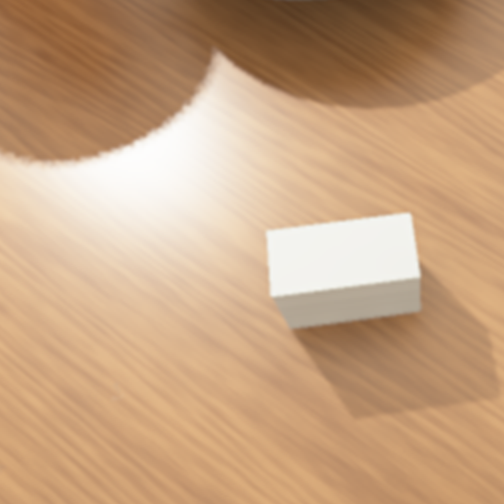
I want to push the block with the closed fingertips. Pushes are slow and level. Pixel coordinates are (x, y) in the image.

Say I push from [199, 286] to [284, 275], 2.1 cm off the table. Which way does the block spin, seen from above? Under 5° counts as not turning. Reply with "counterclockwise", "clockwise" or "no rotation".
no rotation
